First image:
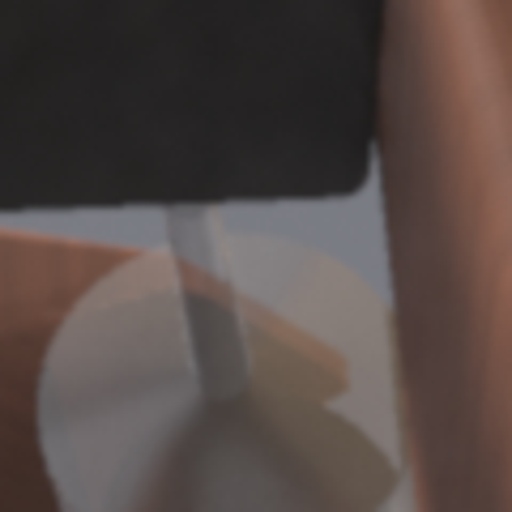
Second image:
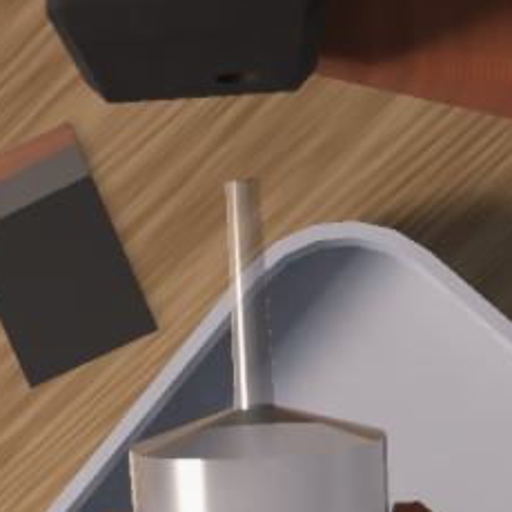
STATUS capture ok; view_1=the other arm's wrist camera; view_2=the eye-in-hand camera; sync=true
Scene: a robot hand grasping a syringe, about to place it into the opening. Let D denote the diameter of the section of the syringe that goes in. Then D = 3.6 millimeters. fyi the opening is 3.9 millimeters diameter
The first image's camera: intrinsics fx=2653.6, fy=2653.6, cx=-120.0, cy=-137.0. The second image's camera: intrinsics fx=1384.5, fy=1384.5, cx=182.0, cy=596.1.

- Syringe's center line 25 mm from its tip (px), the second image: (258, 468)
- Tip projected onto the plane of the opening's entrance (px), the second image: (238, 78)
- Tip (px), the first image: (188, 197)
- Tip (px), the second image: (242, 180)

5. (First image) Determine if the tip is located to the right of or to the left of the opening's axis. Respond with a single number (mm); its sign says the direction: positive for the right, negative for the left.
0.0
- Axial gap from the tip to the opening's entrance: 8.5 mm
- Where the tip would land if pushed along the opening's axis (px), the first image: (186, 108)
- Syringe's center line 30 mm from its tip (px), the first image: (238, 456)
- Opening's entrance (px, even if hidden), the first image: (185, 106)
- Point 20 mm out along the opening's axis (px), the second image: (246, 316)
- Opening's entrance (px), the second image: (236, 78)

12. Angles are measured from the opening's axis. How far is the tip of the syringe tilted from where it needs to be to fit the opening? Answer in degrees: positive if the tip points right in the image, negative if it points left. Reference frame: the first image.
-6°

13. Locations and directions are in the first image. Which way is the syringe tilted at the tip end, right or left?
Left
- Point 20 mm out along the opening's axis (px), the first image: (188, 302)
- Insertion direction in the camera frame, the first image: [-0.10, -0.63, -0.77]

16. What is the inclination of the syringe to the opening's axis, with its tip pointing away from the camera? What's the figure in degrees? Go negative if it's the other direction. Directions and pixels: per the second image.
-6

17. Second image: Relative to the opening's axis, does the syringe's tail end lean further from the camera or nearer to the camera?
Further
